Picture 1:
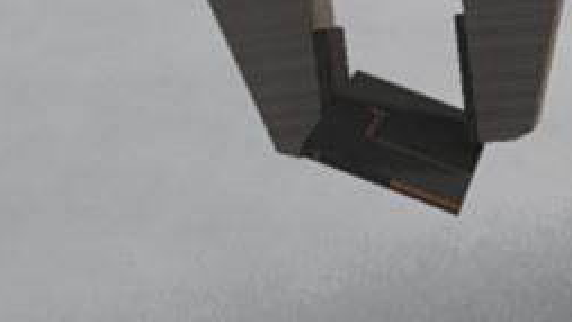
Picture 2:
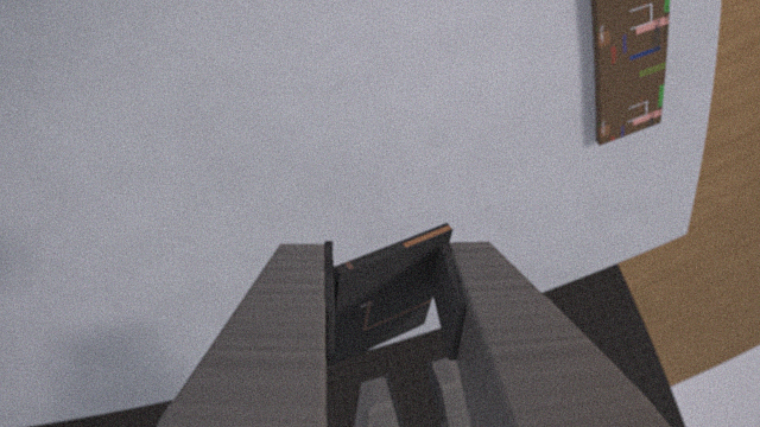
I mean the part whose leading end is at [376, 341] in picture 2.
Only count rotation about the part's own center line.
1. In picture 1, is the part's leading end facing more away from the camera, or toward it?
toward
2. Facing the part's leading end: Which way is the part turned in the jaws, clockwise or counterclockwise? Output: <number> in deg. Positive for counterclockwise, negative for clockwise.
-27
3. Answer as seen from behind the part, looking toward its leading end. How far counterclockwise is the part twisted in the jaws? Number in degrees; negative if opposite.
27
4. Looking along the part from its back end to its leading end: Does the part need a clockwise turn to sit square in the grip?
yes
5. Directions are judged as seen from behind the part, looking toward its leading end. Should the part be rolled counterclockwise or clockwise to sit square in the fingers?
clockwise
